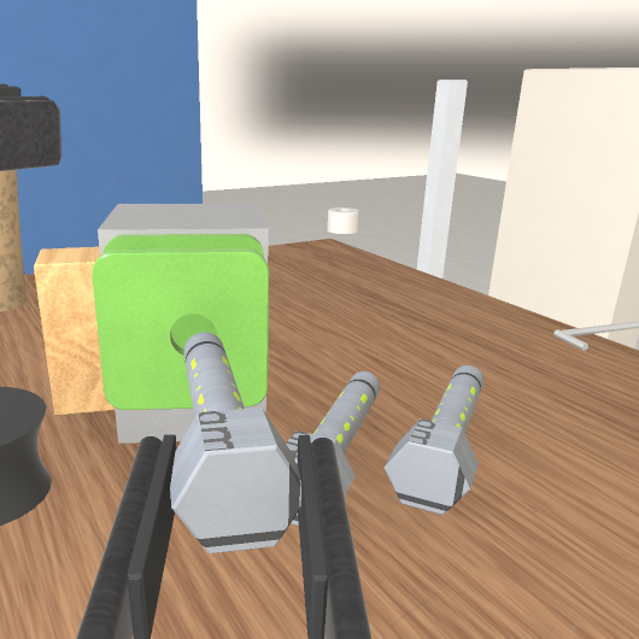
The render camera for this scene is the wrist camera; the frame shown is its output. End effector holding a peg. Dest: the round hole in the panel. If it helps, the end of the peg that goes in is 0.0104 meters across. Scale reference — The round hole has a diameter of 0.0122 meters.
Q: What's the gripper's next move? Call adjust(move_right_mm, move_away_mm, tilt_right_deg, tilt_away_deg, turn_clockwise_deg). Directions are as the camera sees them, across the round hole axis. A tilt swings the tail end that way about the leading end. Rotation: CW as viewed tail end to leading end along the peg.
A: adjust(-2.8, -3.5, -6, 2, 0)
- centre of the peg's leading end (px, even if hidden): (203, 349)
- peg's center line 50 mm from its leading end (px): (227, 444)
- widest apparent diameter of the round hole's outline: 47 px
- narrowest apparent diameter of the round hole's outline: 44 px
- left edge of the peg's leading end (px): (187, 349)
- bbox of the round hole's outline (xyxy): [169, 313, 217, 357]
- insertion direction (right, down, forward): [-0.07, -0.40, 0.91]
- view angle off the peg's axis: 21.5°
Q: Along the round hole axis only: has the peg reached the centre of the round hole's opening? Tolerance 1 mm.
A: yes
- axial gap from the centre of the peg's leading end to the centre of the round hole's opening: 0.6 mm
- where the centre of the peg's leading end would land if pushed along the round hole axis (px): (203, 349)
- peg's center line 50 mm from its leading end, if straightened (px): (200, 453)
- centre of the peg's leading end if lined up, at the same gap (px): (193, 336)
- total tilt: 6.2°
